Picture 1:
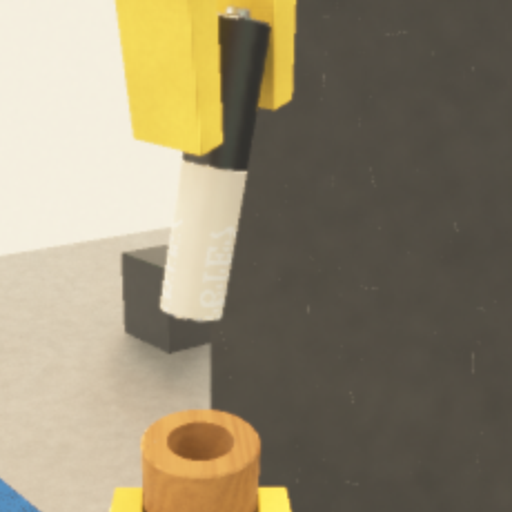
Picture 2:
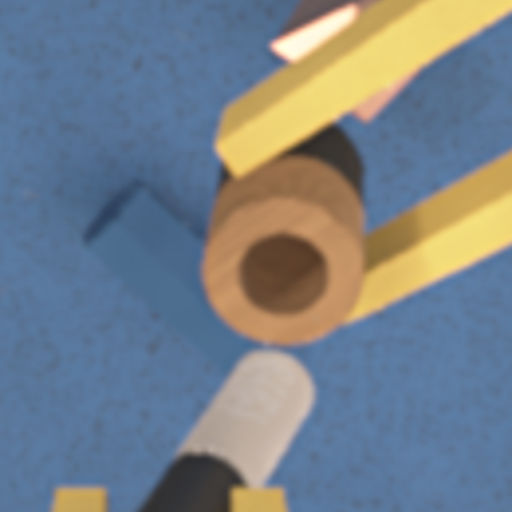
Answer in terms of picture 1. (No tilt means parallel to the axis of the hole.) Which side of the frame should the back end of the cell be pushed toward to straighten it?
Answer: Left

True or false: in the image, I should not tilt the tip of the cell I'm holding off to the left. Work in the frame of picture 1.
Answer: True

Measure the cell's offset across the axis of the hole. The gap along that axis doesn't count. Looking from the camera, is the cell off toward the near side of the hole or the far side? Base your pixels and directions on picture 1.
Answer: Far side

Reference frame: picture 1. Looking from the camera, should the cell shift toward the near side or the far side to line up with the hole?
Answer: Near side

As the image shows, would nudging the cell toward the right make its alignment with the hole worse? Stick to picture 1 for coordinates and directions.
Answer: No

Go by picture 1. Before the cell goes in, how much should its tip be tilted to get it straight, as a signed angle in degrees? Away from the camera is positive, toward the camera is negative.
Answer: +14°

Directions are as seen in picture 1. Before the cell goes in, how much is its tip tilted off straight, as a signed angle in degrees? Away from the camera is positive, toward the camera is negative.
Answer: -14°

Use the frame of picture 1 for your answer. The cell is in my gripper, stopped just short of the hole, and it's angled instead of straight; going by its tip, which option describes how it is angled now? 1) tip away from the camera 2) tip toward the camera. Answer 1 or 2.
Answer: 2
